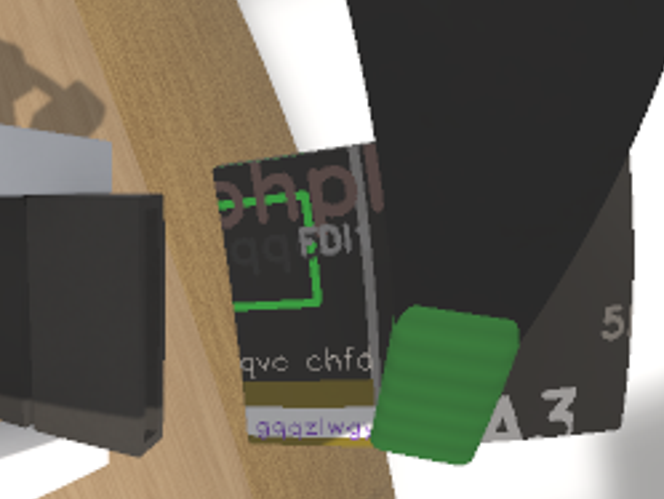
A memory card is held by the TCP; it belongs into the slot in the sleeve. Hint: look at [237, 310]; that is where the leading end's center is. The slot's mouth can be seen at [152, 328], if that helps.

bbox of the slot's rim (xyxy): [144, 207, 158, 442]
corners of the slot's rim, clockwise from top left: [144, 210], [158, 207], [157, 431], [144, 442]
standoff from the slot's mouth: 12.0 mm
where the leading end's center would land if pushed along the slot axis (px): [111, 298]
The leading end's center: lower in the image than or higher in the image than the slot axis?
higher
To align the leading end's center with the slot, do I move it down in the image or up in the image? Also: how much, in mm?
2.5 mm down
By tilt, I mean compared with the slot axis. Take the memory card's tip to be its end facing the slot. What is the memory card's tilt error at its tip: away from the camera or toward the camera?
The tip is off by 2° away from the camera.
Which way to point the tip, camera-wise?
Toward the camera.
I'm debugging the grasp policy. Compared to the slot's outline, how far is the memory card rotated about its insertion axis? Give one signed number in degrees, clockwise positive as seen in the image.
-6°
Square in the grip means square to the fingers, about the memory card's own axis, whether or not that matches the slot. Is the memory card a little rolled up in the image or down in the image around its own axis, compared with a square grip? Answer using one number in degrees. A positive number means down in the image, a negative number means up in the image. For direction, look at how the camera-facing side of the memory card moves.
-22
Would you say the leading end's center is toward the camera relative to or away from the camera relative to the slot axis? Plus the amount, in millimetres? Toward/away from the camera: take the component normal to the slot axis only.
9.6 mm toward
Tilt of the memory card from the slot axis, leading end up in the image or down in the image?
down
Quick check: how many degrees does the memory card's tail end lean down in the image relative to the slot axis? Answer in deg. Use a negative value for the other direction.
-7
